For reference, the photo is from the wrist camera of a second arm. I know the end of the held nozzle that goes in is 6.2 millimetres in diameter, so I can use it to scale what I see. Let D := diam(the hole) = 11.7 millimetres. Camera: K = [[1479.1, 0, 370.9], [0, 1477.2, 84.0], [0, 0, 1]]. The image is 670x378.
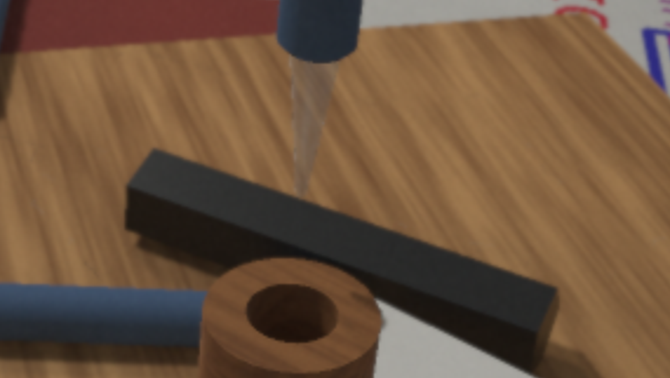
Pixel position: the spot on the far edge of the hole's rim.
(295, 284)
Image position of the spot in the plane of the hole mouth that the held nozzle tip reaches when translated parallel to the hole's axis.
(292, 270)
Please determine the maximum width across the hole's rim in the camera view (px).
93 px
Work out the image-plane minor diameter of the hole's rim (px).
59 px
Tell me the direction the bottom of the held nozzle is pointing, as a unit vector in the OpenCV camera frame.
[-0.11, 0.86, 0.50]
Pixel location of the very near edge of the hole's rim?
(289, 342)
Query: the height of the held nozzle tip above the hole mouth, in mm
11.9 mm
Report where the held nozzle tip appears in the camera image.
(300, 194)
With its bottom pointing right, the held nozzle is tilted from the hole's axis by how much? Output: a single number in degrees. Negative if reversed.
0
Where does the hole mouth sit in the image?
(292, 312)
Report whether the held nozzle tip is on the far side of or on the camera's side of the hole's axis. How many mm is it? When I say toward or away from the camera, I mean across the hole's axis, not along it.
Far side, 8.6 mm
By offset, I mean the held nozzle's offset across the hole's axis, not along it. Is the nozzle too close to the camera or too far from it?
Too far
